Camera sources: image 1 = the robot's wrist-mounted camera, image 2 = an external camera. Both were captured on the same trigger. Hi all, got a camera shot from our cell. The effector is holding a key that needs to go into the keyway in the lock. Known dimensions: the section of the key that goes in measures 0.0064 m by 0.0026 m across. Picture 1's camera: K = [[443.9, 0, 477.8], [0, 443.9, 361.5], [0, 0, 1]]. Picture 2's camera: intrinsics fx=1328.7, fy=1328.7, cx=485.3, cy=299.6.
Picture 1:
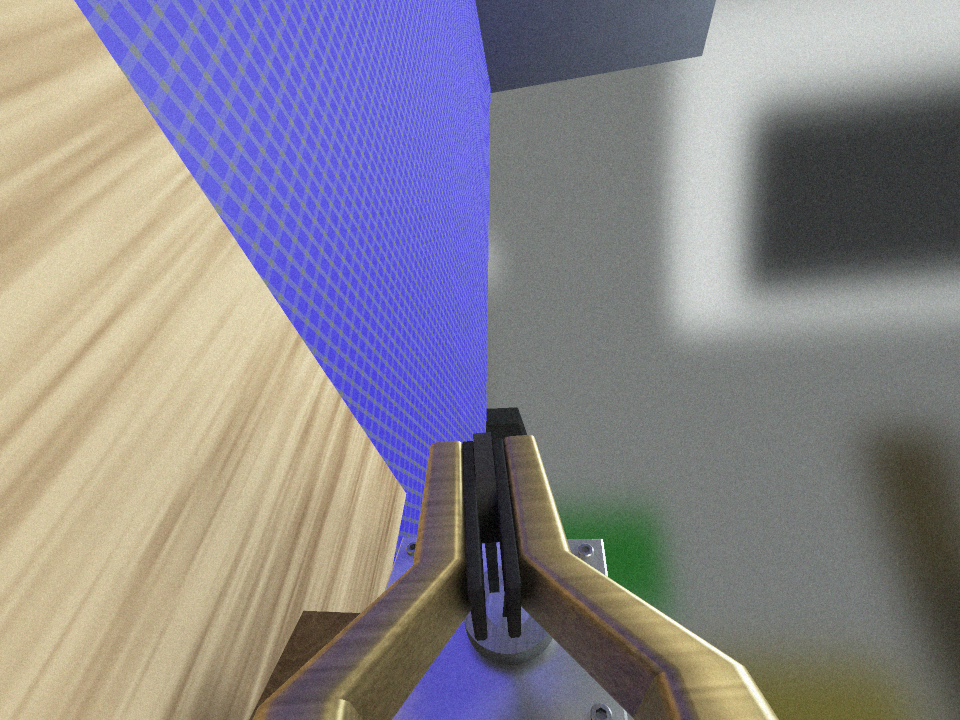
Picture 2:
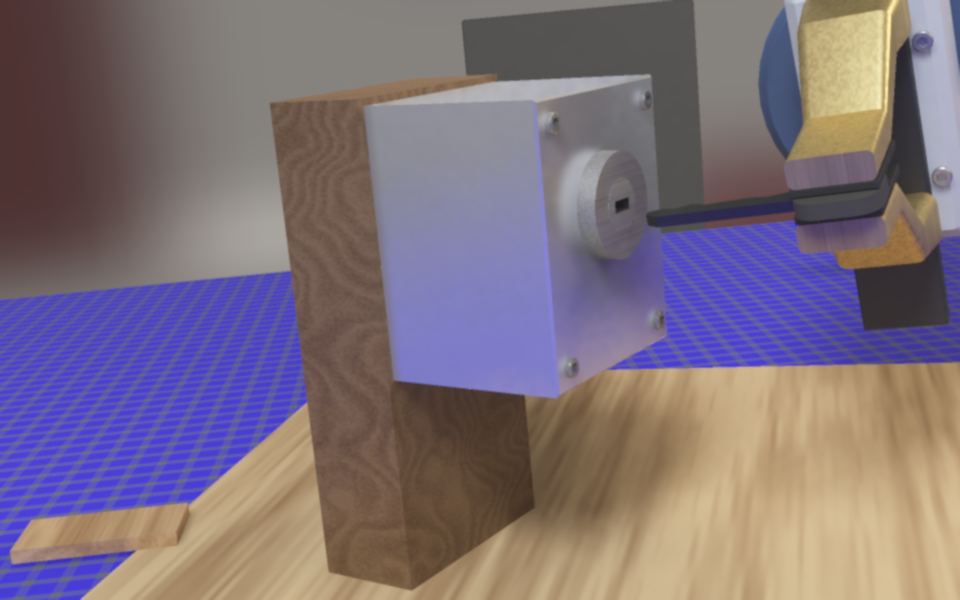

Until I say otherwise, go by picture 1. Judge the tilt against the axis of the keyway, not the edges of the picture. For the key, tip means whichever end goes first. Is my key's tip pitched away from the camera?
Yes.
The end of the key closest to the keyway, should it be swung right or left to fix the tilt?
It should be swung right.
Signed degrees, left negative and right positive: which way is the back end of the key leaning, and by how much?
+3°
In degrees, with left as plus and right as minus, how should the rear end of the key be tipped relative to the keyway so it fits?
+3°
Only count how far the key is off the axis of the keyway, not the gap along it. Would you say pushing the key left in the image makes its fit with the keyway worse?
Yes
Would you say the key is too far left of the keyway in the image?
Yes
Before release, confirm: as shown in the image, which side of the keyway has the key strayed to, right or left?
Left
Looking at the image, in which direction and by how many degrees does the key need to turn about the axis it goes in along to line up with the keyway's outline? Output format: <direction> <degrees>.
clockwise 10
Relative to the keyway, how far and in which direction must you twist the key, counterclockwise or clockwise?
Twist it 10° clockwise.
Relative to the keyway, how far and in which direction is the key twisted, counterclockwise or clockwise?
It's twisted 10° counterclockwise.
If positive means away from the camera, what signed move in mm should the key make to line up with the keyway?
-0.8 mm
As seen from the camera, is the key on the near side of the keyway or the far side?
far
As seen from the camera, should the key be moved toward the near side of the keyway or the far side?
near
